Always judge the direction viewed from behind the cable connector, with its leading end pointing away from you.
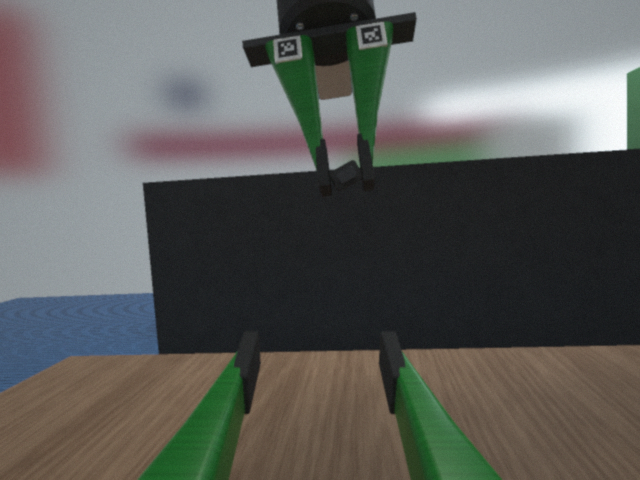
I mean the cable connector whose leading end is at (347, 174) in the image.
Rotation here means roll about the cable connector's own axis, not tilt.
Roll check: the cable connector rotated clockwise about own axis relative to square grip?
Yes

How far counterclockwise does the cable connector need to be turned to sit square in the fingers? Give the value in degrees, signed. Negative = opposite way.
21
